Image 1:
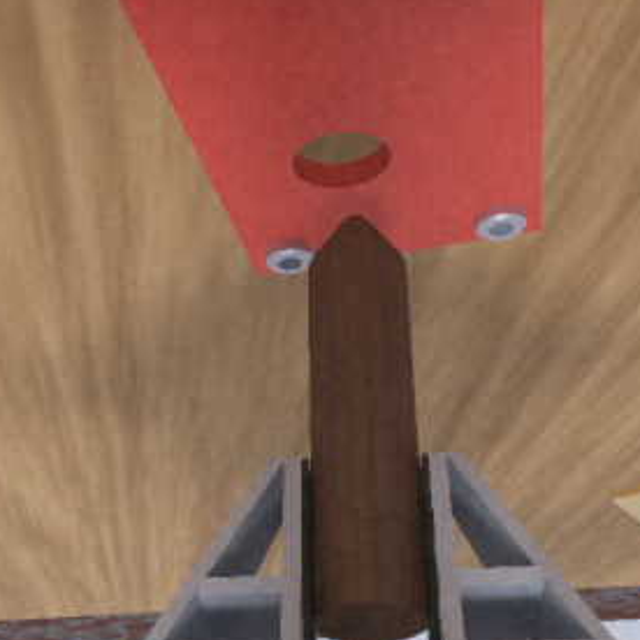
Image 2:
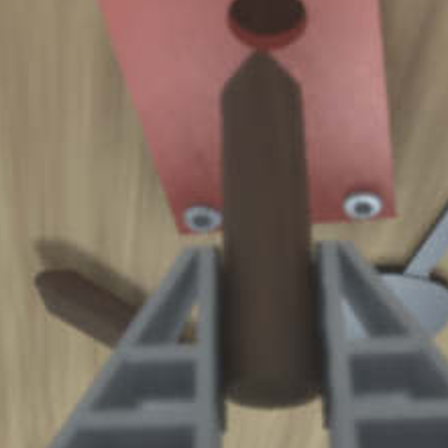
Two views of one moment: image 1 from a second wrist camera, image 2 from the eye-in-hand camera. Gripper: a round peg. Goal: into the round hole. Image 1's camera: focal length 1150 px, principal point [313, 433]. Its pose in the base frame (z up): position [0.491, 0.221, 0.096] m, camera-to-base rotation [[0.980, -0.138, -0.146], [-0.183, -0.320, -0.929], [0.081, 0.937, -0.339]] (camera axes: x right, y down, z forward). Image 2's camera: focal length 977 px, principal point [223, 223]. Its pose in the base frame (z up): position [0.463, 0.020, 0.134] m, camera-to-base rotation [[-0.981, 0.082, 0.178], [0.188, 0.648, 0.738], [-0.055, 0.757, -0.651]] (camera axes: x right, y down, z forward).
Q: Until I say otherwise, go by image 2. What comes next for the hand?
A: Swing the round peg's tail end 4 degrees left and 10 degrees to the near side, pivoting on its tip. Shift the round peg 0.8 mm right. Then guide it straight in.
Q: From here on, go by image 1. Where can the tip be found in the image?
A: [355, 224]
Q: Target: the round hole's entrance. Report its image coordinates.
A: [341, 161]
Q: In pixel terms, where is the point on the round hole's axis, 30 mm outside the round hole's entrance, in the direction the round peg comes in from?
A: [366, 397]
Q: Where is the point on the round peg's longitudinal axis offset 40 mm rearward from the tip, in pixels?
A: [368, 541]
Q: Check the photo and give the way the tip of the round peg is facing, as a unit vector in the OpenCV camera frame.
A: [-0.01, -0.86, 0.50]
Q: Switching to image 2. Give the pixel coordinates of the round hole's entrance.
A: [267, 18]
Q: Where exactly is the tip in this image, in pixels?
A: [259, 57]
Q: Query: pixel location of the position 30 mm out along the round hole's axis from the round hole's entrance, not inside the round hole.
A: [260, 170]
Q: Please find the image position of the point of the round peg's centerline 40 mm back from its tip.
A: [270, 323]
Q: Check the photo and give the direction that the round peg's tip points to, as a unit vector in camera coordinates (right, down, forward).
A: [-0.01, -0.86, 0.50]
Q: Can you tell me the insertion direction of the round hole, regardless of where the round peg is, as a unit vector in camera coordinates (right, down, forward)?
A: [0.06, -0.76, 0.65]
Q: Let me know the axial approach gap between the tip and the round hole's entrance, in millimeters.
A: 8.6 mm
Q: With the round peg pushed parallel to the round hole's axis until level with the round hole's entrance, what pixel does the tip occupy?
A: [261, 18]
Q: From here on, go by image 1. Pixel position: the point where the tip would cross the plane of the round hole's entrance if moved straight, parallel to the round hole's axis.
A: [348, 160]
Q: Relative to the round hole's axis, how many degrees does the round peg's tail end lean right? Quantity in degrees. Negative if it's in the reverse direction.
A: -3
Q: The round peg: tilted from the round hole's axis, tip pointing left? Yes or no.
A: no
